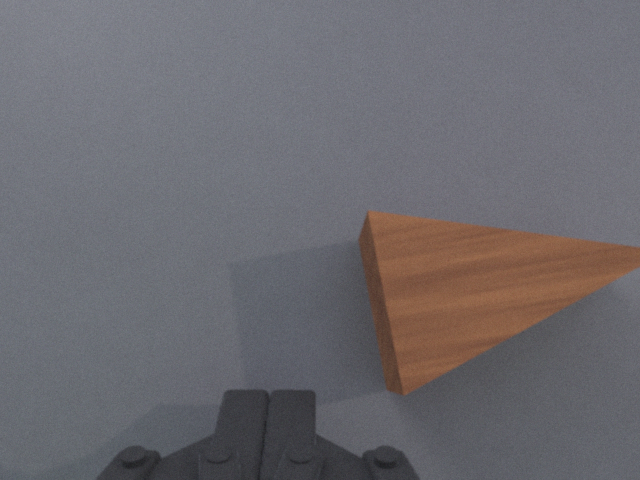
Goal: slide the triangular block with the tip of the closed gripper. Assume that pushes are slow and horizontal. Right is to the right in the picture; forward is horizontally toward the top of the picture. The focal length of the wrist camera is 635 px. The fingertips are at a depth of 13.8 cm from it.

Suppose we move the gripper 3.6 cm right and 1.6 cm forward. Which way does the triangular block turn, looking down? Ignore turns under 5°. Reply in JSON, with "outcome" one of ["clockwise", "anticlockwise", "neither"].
{"outcome": "anticlockwise"}
